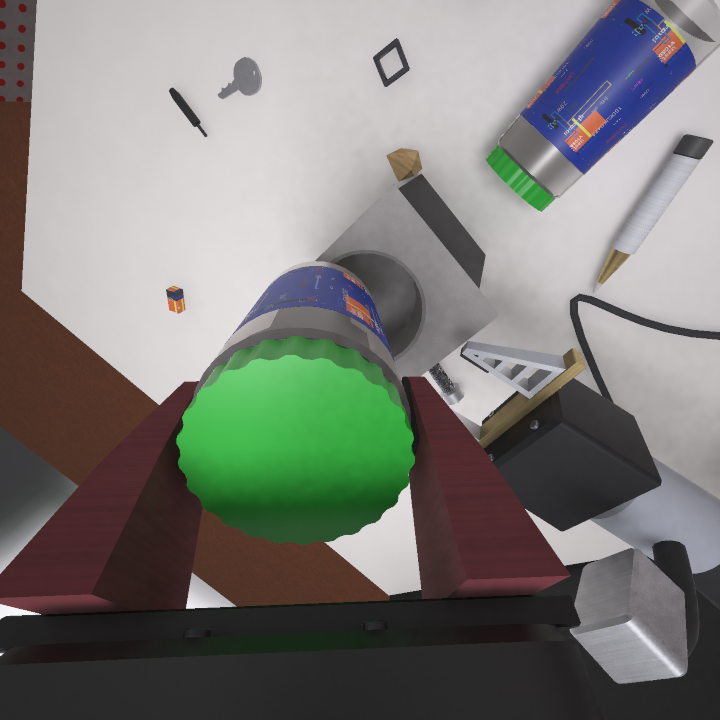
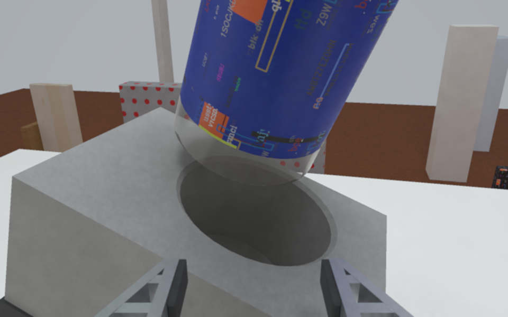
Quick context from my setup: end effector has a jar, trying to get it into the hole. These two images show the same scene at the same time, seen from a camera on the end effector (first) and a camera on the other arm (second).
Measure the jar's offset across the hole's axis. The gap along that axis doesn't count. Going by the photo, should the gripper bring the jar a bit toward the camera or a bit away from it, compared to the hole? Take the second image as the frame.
A bit toward the camera, 18.9 mm.
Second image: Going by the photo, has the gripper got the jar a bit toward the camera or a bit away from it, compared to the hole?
A bit away from the camera, 18.9 mm.
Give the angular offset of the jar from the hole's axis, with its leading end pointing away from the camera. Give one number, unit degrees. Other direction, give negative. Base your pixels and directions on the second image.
9
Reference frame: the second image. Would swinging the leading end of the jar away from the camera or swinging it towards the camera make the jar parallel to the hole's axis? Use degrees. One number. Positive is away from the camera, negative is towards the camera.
-9
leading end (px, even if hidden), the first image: (318, 319)
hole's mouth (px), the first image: (365, 312)
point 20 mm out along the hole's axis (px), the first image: (363, 319)
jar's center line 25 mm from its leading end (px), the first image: (316, 334)
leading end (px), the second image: (244, 138)
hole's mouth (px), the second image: (259, 202)
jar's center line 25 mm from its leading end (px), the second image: (261, 91)
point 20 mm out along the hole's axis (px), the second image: (276, 163)
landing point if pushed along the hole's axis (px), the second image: (233, 168)
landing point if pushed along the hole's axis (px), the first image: (323, 313)
